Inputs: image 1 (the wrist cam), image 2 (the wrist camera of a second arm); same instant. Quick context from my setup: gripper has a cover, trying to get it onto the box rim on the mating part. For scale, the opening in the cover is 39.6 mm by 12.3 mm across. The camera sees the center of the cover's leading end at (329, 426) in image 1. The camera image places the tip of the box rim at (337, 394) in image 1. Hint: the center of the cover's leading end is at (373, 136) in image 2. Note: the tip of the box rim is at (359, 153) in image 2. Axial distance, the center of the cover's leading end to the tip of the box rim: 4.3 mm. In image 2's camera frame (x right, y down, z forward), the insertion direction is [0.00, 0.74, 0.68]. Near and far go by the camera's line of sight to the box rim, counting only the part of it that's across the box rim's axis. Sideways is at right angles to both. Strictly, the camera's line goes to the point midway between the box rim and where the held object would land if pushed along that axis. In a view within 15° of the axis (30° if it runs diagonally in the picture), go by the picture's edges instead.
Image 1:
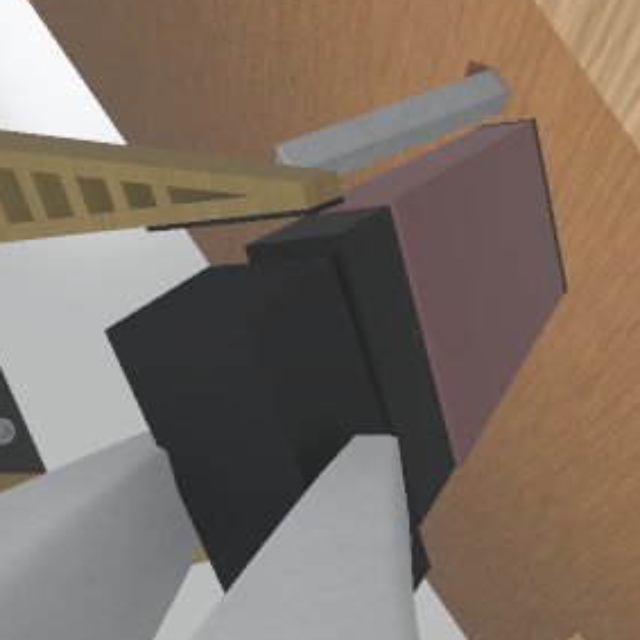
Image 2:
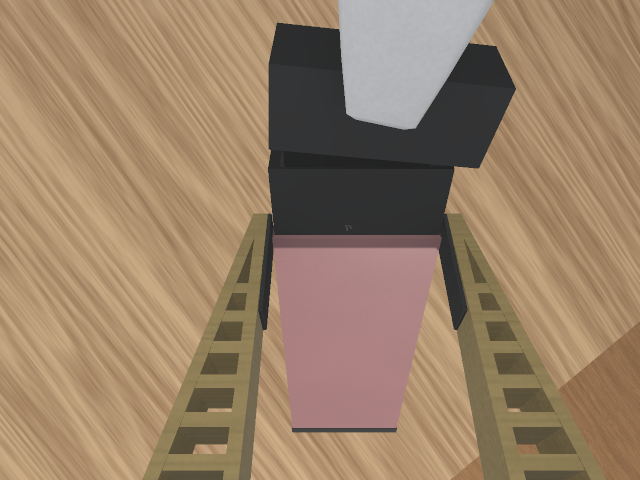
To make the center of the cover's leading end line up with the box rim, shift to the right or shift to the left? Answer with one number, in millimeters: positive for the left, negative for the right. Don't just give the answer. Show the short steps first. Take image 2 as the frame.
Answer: Leading end at (373, 136), box rim at (359, 153)
Gap along the axis ≈ 4.3 mm
Pushed straight on, it lands at (371, 154)
Its miss has a component of 12.0 px to the right
Scale that way ≈ 4.6 px/mm
Offset = 12.0 / 4.6 = 2.6 mm
=> 2.6

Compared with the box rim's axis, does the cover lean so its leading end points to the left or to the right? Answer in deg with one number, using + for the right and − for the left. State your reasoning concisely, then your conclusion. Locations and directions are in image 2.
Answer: Leading end at (373, 136)
10 mm back along its center line: (382, 94)
If it were straight, that would be at (376, 91)
The difference has a component of 5.6 px to the right
At about 5.14 px/mm, that's 5.6 / 5.14 = 1.1 mm
Its tail end leans asin(1.1 / 10) = 6° that way, so its leading end points to the left
=> -6

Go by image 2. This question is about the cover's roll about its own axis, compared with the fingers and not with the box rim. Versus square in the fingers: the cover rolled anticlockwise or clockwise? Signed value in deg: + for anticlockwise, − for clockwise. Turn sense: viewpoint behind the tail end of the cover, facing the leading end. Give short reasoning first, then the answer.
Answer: Across its leading end, its midline runs from (272, 127) to (471, 146)
Square in the fingers, that would run from (275, 117) to (473, 156)
So it's rolled about 10° anticlockwise
=> 10

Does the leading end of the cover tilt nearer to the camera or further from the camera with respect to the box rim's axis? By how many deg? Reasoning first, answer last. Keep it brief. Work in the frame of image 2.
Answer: Leading end at (373, 136)
10 mm back along its center line: (382, 94)
If it were straight, that would be at (376, 91)
The difference has a component of 2.5 px nearer to the camera
At about 2.21 px/mm, that's 2.5 / 2.21 = 1.1 mm
Its tail end leans asin(1.1 / 10) = 6° that way, so its leading end points further from the camera
=> 6° further

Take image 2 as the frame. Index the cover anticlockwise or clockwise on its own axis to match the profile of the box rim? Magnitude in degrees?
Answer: 1° anticlockwise

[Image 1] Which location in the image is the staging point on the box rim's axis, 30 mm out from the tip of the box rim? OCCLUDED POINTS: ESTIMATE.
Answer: (224, 504)

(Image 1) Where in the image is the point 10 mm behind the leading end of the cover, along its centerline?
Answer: (288, 469)

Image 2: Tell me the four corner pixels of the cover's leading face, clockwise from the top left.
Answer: (275, 106), (464, 124), (478, 169), (268, 150)

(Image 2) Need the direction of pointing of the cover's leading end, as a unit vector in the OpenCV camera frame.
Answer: [-0.10, 0.64, 0.76]

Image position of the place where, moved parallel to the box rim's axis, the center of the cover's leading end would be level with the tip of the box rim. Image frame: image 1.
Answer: (341, 413)

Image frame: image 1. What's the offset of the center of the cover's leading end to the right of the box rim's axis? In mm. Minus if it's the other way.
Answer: 2.0

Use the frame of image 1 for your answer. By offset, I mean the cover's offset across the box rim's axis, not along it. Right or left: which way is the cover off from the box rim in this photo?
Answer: It's off to the right.
